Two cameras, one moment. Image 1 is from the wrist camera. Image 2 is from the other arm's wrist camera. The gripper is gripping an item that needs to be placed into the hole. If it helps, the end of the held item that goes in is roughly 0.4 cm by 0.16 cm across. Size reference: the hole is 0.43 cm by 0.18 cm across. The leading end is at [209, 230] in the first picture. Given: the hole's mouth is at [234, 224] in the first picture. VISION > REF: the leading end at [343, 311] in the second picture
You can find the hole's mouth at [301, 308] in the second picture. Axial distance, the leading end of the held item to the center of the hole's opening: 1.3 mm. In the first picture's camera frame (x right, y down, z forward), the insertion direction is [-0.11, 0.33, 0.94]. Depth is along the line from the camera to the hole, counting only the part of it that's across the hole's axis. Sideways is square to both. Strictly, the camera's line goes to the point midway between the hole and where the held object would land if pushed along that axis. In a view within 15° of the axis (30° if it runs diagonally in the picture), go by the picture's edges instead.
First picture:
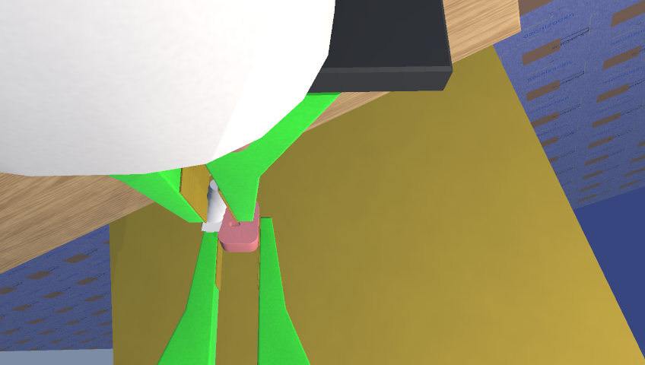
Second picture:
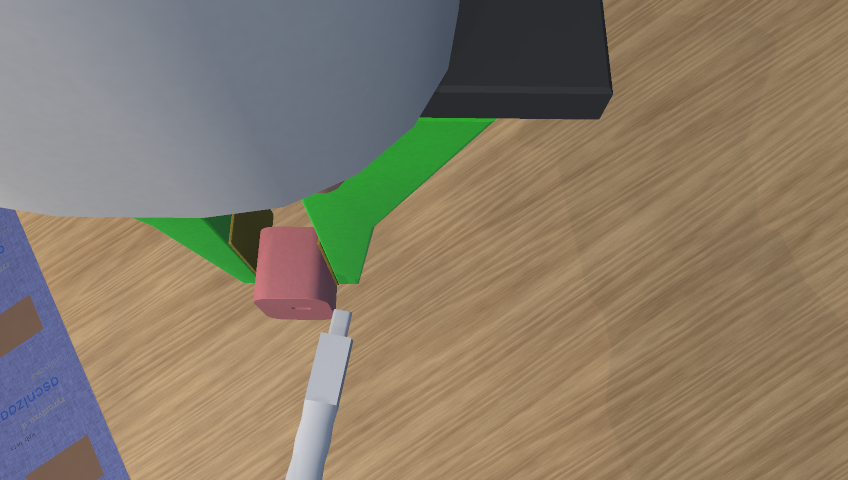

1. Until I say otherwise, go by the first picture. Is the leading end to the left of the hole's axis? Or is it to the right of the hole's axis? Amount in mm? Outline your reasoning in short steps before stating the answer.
Leading end at [209, 230], hole at [234, 224]
Gap along the axis ≈ 1.3 mm
Pushed straight in, it lands at [209, 231]
Its miss has a component of 25.9 px to the left
Scale that way ≈ 2.59 px/mm
Offset = 25.9 / 2.59 = 10.0 mm
Answer: Left, 10.0 mm
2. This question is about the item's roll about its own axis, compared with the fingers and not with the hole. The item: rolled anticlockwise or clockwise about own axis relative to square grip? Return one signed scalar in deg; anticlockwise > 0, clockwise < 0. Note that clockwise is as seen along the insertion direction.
0
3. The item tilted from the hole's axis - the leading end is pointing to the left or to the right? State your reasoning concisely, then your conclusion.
Leading end at [209, 230]
30 mm back along its center line: [215, 208]
If it were straight, that would be at [199, 207]
The difference has a component of 15.3 px to the right
At about 3.11 px/mm, that's 15.3 / 3.11 = 4.9 mm
Its rear end leans asin(4.9 / 30) = 9° that way, so its leading end points to the left
Answer: Left
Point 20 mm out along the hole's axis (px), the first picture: [231, 209]
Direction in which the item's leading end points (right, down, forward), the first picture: [-0.28, 0.33, 0.90]
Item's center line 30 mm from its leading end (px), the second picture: [309, 457]
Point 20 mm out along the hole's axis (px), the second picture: [293, 402]
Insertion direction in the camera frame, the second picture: [0.01, -0.94, 0.34]
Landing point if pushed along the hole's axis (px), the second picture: [343, 305]
